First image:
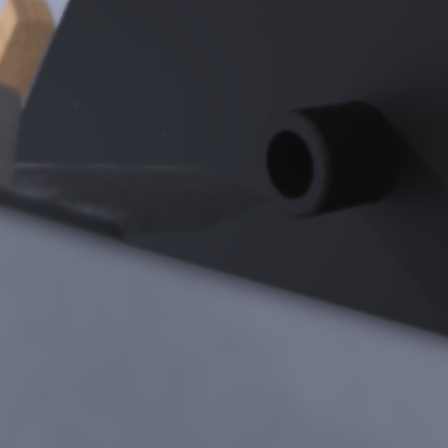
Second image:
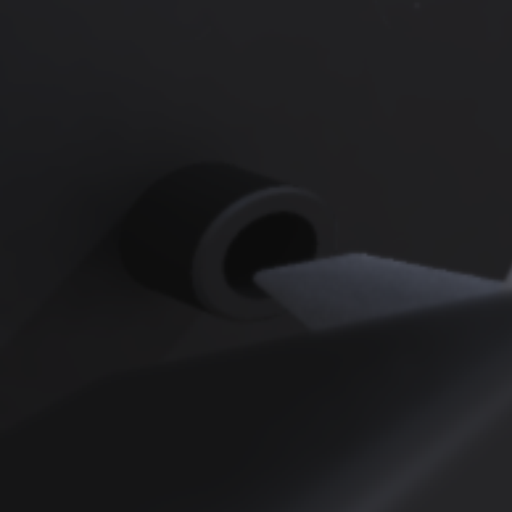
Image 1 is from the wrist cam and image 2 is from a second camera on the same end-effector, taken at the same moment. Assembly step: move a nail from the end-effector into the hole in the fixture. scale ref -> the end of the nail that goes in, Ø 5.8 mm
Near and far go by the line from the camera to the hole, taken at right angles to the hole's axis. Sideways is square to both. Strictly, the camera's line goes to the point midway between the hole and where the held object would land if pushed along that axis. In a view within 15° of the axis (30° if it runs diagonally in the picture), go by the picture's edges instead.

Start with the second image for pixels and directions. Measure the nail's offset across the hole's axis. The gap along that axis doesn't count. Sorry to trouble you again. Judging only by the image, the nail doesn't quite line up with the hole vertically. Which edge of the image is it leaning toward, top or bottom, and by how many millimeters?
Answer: Bottom, 1.6 mm
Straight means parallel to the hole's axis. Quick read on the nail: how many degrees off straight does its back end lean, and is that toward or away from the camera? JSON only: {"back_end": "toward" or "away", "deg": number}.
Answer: {"back_end": "away", "deg": 5}
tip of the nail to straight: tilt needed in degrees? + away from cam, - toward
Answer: +5°
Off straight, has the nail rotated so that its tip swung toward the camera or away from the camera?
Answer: Toward the camera
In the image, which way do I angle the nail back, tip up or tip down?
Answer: Tip up
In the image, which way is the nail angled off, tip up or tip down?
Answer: Tip down
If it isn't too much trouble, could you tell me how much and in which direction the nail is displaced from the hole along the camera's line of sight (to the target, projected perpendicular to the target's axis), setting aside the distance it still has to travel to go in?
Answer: 2.2 mm toward the camera
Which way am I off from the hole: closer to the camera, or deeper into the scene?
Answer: Closer to the camera.
